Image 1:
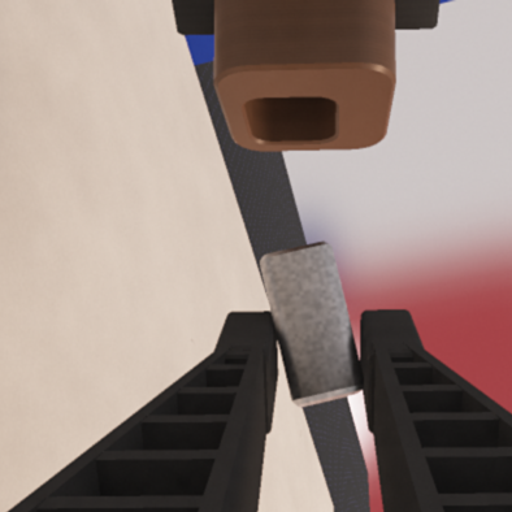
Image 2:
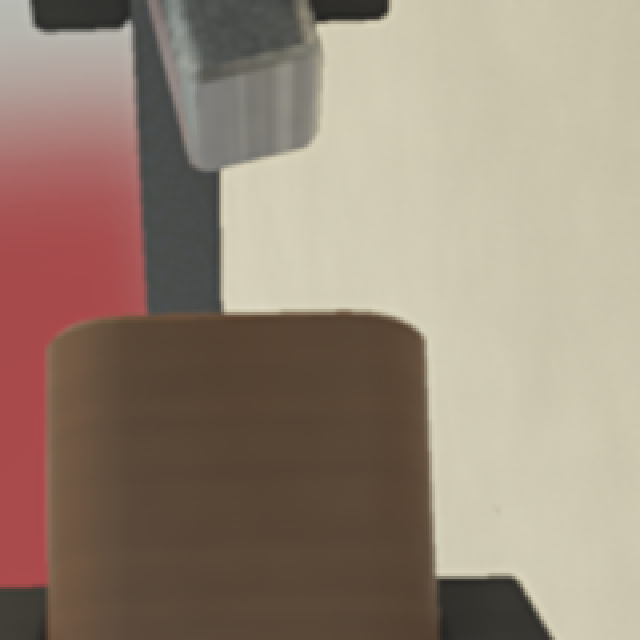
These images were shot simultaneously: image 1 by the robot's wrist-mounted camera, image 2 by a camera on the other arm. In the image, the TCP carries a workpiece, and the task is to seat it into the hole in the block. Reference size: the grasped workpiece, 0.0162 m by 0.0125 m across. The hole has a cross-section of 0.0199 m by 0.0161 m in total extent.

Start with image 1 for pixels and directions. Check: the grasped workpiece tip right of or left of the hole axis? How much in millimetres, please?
0 mm
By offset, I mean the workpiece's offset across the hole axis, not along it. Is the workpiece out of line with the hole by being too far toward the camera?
Yes
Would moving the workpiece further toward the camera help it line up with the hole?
No
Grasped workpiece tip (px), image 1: [295, 257]
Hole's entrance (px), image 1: [292, 122]
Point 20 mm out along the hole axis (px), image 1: [292, 229]
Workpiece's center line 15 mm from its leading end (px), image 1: [315, 339]
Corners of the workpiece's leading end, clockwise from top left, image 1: [262, 254], [325, 240], [325, 260], [268, 273]
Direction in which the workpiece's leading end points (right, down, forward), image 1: [-0.23, -0.97, 0.11]
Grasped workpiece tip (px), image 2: [256, 118]
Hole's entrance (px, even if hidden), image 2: [270, 405]
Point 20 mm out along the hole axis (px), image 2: [264, 193]
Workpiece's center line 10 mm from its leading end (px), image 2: [229, 18]
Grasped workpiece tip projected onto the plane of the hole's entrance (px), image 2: [263, 395]
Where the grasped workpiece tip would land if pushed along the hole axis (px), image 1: [294, 116]
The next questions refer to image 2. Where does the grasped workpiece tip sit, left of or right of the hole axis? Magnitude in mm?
1 mm left
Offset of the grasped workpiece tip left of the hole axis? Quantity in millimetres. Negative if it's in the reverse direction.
1
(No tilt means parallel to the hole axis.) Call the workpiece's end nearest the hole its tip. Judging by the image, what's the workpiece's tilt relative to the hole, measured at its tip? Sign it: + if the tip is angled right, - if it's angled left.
12.7°
